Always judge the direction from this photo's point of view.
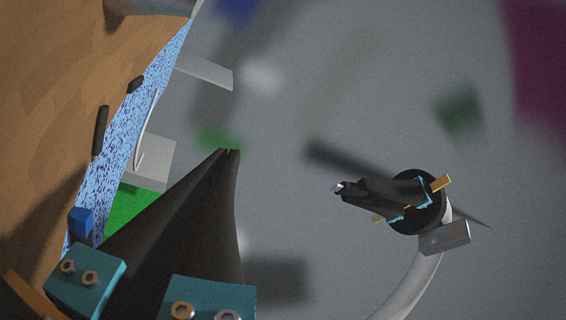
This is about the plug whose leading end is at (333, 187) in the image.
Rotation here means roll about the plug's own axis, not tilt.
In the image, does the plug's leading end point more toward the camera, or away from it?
Toward
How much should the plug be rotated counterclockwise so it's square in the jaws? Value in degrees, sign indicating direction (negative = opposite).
-6
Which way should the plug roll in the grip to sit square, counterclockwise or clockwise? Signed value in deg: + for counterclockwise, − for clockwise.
-6
